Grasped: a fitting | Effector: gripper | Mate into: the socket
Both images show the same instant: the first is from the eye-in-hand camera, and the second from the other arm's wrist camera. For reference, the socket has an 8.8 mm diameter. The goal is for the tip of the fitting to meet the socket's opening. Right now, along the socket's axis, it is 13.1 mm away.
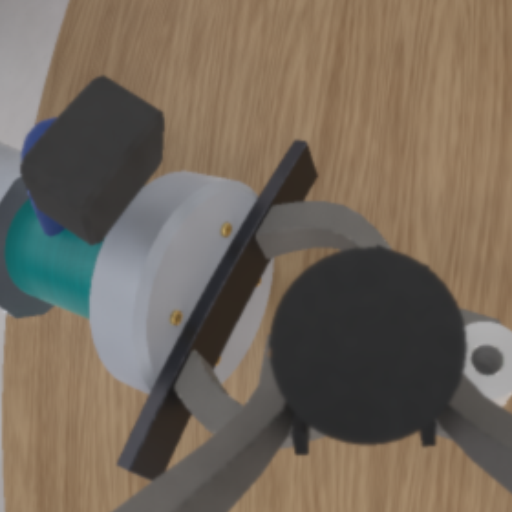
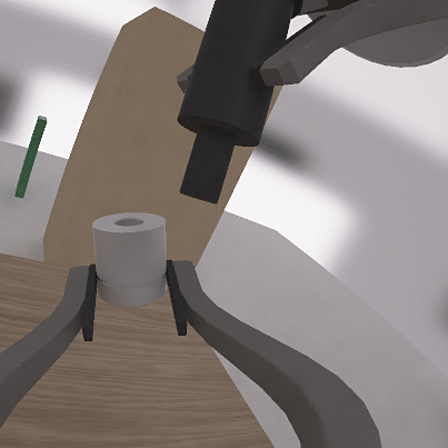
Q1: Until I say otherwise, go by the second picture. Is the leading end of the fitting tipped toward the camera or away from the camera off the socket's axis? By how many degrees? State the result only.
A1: 12° toward
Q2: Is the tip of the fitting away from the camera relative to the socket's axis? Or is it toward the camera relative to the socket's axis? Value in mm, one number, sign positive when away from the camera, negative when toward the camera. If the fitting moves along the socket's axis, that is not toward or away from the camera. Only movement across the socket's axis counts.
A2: -30.4
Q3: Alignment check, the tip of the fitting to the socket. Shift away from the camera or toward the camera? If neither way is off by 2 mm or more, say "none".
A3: away
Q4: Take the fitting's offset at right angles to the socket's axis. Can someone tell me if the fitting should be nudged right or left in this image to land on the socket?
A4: It should be nudged left.
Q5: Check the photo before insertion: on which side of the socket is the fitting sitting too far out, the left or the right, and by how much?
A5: The right, 17.0 mm
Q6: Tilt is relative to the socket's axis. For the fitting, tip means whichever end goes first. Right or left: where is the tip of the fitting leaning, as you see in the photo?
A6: left
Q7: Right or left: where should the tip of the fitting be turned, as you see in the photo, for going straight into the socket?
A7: right
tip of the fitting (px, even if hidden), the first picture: [355, 346]
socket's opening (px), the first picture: [487, 359]
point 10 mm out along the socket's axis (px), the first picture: [494, 345]
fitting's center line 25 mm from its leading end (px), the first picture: [357, 346]
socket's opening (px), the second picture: [128, 221]
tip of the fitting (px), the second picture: [198, 198]
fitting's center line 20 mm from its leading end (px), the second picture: [224, 109]
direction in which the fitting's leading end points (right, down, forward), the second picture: [-0.28, 0.94, 0.19]
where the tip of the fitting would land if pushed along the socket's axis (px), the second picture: [197, 257]
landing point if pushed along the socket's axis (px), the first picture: [357, 364]
